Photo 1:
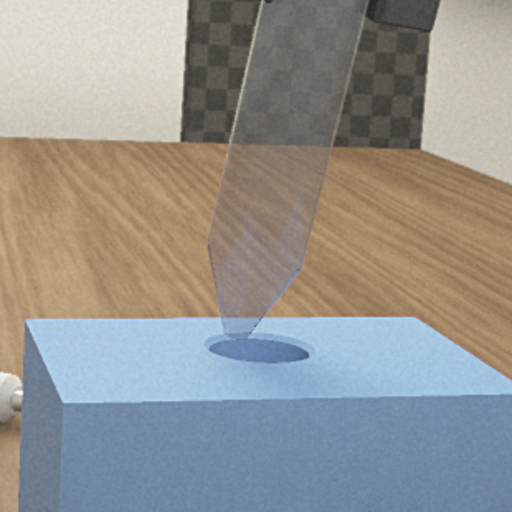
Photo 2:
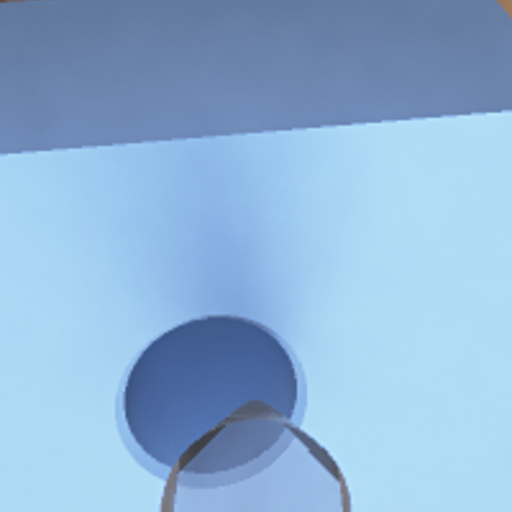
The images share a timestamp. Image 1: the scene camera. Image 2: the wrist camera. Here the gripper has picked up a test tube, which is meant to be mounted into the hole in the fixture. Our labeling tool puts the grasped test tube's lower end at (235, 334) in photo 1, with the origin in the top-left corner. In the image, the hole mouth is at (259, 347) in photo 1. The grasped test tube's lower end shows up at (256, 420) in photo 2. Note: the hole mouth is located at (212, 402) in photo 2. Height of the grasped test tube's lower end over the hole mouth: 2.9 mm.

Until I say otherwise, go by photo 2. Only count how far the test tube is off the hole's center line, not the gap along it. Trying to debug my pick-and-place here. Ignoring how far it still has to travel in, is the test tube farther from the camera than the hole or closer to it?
Farther

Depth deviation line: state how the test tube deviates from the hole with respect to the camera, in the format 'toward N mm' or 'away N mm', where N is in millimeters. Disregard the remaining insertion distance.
away 1.8 mm

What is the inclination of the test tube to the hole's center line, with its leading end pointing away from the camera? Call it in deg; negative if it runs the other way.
11

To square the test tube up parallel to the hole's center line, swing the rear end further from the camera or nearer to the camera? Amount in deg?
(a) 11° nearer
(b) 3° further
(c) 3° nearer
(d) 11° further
d

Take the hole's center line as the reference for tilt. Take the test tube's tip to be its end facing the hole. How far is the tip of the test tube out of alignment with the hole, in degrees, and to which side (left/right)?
6 degrees, right

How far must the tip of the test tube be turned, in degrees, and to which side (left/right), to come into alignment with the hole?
6 degrees, left

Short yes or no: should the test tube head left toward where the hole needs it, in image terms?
Yes

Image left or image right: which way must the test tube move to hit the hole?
Image left
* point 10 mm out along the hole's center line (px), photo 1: (262, 306)
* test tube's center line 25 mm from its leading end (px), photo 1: (258, 238)
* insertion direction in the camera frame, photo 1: [-0.06, 0.99, 0.16]
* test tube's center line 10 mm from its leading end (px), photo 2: (256, 462)
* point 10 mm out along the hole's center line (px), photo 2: (218, 455)
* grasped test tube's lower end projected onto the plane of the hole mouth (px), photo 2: (253, 405)
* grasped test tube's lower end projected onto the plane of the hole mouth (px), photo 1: (235, 345)
